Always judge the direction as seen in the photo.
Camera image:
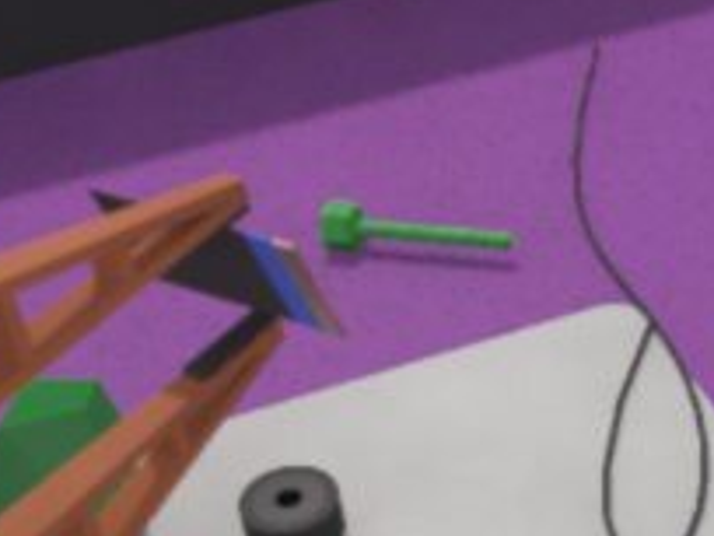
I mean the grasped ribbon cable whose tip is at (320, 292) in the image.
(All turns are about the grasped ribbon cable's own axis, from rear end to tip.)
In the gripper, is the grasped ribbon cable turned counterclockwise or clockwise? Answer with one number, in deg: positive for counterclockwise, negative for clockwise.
17
